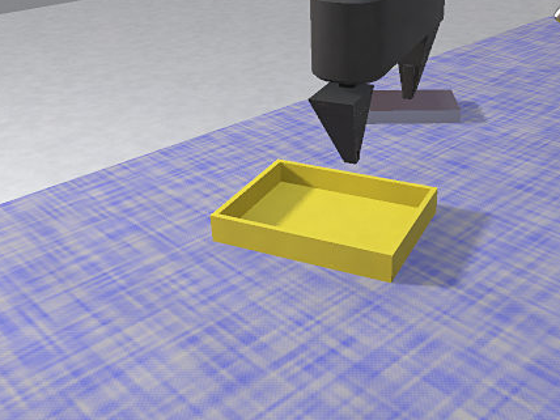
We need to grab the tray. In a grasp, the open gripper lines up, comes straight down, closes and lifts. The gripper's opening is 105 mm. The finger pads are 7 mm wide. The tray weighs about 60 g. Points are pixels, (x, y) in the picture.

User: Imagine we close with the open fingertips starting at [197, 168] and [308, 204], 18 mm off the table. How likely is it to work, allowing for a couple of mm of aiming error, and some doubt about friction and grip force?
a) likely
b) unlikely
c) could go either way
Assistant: c
